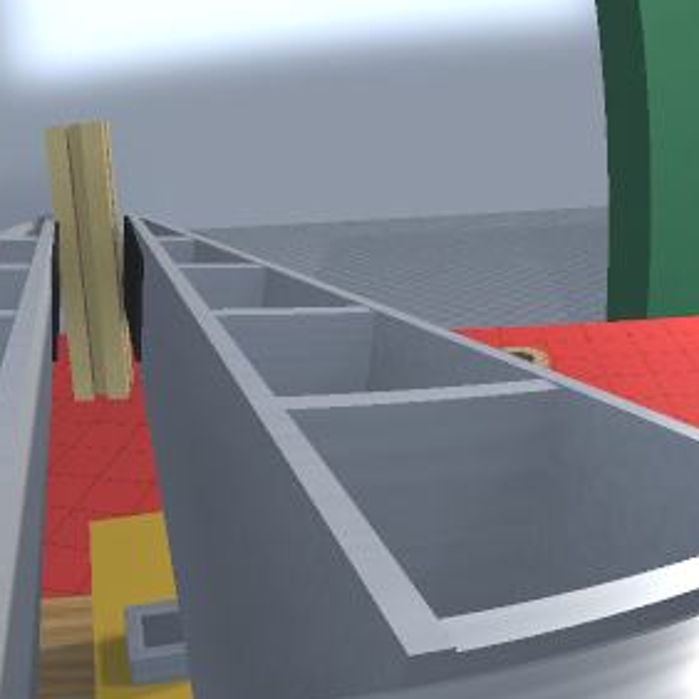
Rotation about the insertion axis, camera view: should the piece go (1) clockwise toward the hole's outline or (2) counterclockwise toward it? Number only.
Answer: 2

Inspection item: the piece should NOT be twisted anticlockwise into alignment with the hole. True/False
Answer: False

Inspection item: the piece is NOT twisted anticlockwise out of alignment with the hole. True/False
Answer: True

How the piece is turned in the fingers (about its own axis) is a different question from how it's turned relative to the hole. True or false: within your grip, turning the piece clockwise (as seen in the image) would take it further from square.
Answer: True

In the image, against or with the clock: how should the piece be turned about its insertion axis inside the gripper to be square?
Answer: against the clock

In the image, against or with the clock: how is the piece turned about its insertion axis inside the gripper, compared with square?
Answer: with the clock

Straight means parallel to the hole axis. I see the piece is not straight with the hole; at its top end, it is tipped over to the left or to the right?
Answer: It is tipped to the right.

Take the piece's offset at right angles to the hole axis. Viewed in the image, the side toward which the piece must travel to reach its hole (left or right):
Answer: Right

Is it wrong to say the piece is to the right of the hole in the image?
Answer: Yes
